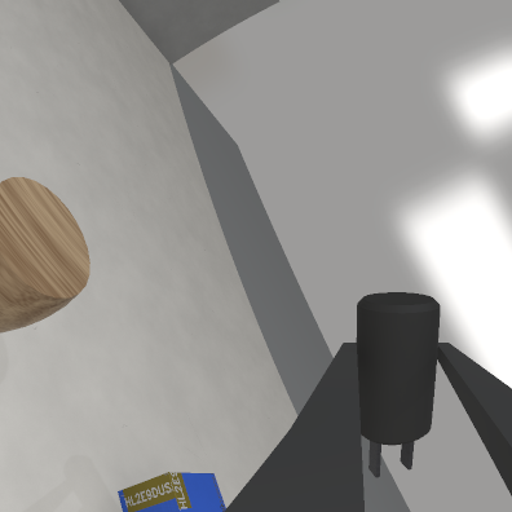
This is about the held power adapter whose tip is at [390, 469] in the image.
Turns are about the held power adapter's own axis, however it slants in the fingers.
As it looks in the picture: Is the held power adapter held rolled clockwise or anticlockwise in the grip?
anticlockwise
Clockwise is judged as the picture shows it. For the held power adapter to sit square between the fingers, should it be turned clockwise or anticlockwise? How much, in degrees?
clockwise, 21 degrees
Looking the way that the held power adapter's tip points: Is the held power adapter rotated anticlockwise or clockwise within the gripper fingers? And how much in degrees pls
anticlockwise, 21 degrees
